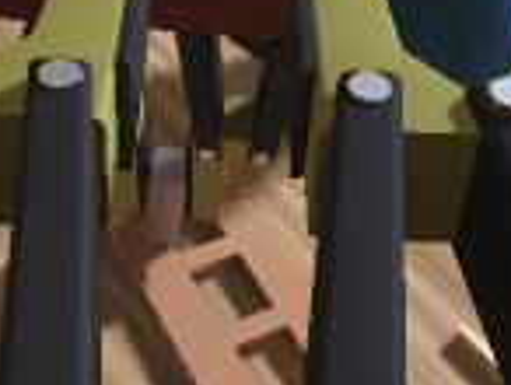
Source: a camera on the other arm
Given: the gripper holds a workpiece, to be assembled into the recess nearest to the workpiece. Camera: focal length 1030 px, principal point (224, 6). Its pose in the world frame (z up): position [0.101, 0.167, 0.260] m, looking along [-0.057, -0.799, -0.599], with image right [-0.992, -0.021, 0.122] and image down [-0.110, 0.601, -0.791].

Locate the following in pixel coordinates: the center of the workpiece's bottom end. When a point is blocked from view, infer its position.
(163, 223)
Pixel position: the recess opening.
(187, 219)
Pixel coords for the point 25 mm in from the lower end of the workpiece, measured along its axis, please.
(170, 168)
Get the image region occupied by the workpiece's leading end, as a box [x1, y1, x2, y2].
[142, 203, 183, 243]
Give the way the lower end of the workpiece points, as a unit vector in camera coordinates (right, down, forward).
[-0.12, 0.79, 0.60]
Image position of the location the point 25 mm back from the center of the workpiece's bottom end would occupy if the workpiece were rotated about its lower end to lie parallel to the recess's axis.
(170, 168)
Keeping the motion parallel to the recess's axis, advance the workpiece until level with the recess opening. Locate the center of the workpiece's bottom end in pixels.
(162, 227)
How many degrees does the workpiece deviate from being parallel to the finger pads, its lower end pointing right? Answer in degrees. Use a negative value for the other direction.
-6
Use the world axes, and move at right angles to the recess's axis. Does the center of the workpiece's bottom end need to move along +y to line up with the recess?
No
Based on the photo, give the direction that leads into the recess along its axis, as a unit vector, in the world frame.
[0.00, 0.00, -1.00]
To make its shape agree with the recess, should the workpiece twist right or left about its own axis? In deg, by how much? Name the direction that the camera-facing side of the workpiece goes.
Right, 33 degrees
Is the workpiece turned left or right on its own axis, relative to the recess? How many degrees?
Left, 33 degrees
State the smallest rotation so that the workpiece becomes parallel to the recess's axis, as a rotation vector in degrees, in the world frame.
[0, 0, 0]
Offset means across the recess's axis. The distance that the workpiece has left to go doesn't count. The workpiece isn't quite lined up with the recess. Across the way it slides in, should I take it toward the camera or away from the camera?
away
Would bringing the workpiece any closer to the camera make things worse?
Yes
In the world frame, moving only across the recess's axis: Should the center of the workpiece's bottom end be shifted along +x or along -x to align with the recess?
-x
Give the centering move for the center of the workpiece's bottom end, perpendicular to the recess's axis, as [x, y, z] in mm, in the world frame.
[-7.7, -4.0, 0.0]
